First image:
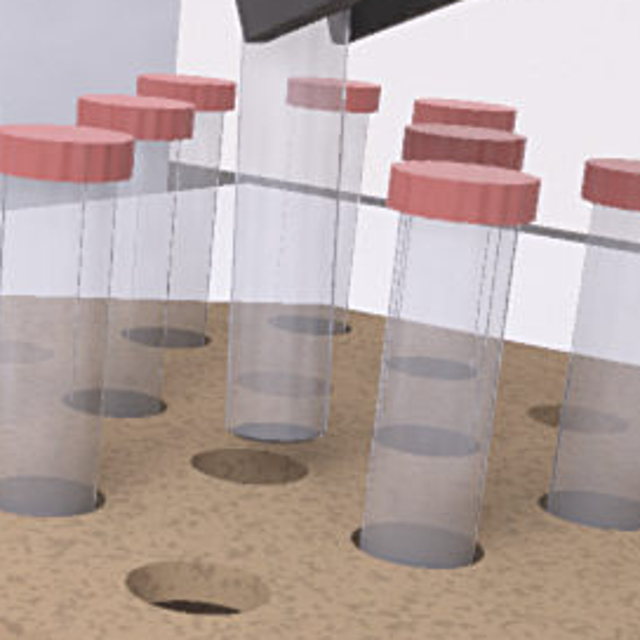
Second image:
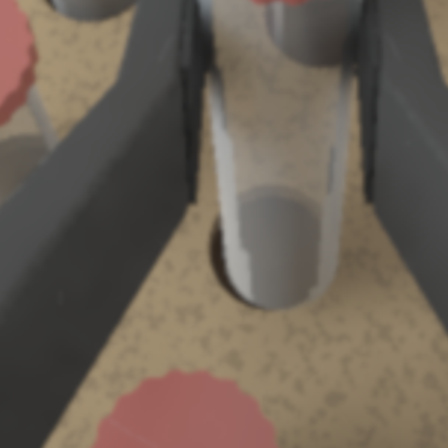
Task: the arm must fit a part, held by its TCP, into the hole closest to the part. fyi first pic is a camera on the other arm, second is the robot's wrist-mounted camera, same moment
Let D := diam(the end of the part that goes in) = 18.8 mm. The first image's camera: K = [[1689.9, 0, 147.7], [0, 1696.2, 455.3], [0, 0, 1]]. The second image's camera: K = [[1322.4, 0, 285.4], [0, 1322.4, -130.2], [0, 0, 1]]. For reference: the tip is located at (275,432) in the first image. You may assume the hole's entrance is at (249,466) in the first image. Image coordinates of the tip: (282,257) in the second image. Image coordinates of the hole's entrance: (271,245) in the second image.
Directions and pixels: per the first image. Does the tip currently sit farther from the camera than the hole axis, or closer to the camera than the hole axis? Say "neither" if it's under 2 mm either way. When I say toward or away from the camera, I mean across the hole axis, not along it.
neither
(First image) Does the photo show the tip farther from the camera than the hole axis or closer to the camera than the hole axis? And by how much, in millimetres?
Closer, 1.0 mm
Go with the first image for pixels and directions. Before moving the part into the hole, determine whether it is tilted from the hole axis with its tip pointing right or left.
Right
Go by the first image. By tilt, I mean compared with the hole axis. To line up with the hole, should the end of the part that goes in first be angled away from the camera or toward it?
away
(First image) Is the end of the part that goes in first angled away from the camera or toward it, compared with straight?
toward
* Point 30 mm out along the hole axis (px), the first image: (264,309)
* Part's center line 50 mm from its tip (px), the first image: (288,160)
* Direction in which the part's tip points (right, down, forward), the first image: [-0.03, 0.97, 0.25]
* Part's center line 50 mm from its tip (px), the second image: (281,132)
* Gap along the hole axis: 7.2 mm
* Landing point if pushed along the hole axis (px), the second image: (282,268)
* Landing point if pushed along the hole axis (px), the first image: (272,469)
